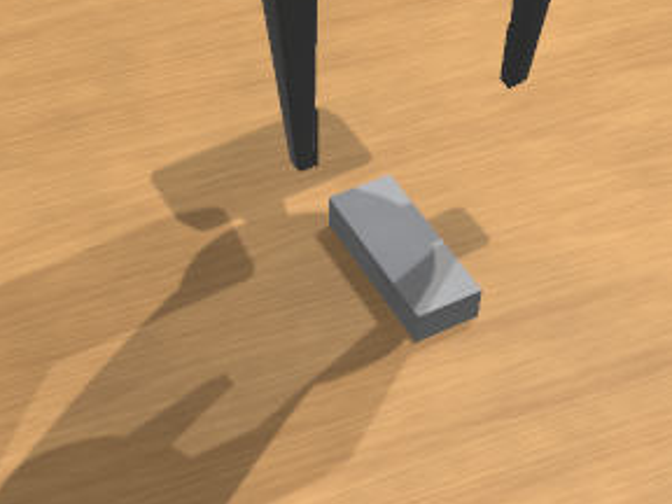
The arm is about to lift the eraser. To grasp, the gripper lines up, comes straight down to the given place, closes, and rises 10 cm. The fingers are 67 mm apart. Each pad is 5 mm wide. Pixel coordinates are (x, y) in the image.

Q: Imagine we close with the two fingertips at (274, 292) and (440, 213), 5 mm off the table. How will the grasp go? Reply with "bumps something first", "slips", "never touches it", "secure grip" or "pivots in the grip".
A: secure grip
